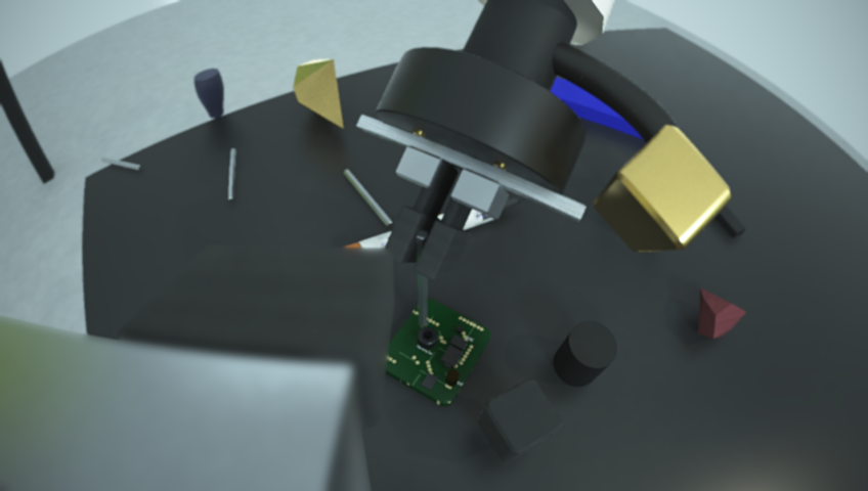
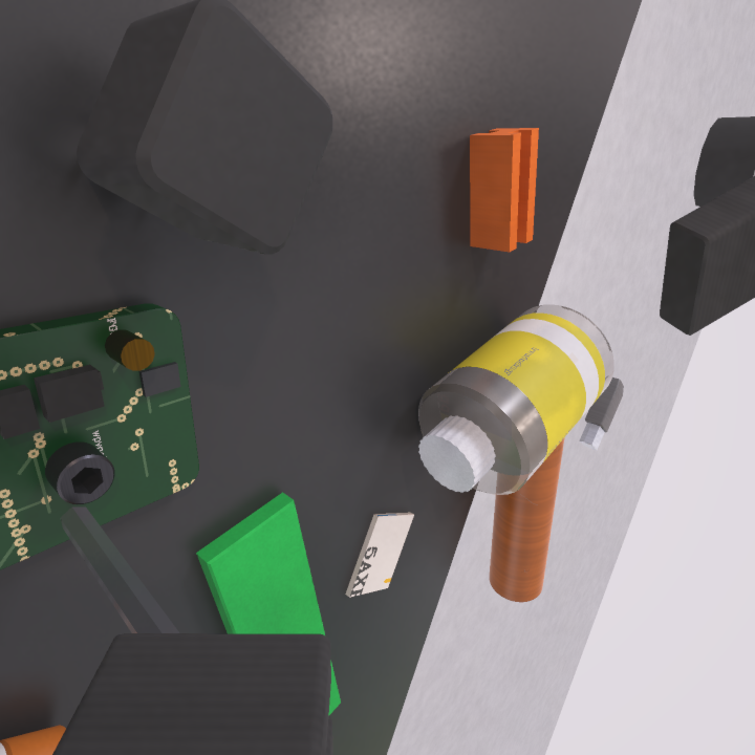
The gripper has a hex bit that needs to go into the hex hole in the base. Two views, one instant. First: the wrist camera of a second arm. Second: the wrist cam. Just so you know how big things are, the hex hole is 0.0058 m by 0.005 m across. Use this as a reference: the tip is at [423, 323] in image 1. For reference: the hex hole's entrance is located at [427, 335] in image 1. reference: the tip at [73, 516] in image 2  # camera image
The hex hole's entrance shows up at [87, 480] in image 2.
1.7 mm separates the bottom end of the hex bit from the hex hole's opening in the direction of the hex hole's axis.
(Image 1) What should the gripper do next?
Swing the hex bit's back end 3° right and 2° to the near side, pivoting on its tip. Shift the hex bit 2.9 mm right and 5.7 mm to the near side. Then slide it straight in.
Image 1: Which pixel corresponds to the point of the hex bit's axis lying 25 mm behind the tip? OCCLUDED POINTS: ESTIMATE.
[422, 293]
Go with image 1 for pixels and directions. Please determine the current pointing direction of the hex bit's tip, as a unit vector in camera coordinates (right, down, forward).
[-0.02, 0.68, 0.73]
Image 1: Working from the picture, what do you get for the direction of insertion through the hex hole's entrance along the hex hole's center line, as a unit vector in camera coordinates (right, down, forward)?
[-0.07, 0.65, 0.76]
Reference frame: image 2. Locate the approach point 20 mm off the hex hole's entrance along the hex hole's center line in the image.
[135, 532]
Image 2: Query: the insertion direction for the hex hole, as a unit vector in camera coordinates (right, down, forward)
[-0.73, -0.28, 0.63]
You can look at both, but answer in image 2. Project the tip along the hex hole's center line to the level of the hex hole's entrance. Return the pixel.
[70, 512]
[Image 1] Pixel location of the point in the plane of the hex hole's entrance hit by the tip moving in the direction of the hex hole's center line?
[423, 324]
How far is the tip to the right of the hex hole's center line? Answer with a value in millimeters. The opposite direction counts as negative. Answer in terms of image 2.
-5.3
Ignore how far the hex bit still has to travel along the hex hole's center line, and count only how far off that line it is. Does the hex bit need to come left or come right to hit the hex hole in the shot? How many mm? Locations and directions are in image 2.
Right, 5.3 mm
